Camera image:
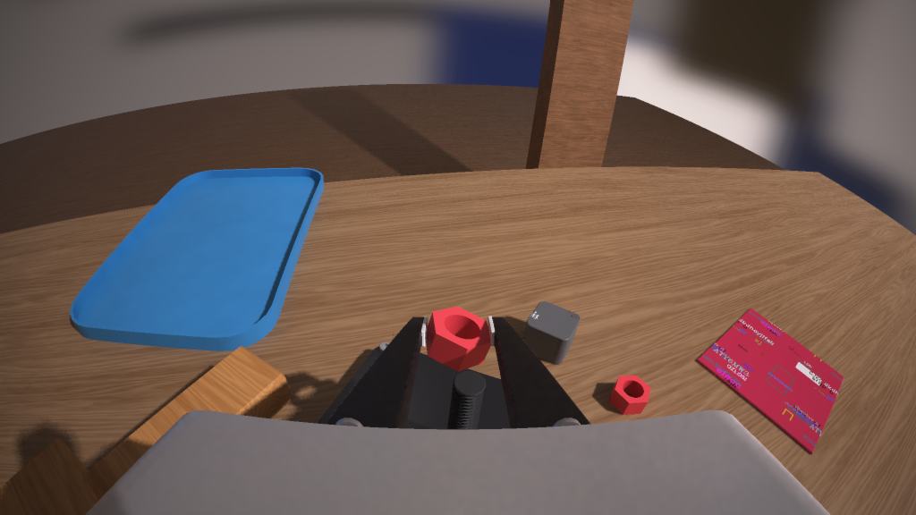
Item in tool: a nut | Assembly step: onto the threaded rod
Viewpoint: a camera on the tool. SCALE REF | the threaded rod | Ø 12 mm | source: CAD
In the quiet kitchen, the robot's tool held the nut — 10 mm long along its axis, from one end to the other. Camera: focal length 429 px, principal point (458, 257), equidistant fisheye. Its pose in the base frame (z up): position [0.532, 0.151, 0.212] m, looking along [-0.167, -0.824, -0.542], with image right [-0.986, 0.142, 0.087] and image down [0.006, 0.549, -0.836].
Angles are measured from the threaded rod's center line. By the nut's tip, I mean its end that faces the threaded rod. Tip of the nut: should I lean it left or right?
Right.

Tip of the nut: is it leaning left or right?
Left.

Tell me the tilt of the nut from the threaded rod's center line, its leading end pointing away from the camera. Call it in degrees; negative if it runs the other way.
-6

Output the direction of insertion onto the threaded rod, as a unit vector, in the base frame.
[0.00, 0.00, -1.00]

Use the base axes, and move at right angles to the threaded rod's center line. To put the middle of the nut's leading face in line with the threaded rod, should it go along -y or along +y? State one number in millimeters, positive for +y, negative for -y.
5.2

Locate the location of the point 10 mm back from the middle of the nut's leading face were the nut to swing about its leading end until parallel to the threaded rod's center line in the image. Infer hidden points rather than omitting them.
(455, 327)

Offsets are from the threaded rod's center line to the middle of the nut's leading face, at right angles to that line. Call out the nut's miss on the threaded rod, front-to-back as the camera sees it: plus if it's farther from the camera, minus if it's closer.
+3.5 mm

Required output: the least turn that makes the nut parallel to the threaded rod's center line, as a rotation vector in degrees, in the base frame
[-3, 13, 0]

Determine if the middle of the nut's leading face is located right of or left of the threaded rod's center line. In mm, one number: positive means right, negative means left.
-7.3

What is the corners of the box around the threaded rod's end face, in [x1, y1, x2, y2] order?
[453, 370, 485, 394]

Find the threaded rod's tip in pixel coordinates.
(469, 382)

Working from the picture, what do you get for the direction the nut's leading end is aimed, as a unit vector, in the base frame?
[0.23, 0.05, -0.97]

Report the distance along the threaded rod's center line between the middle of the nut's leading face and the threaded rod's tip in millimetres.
12.0 mm

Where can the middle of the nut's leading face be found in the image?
(453, 349)
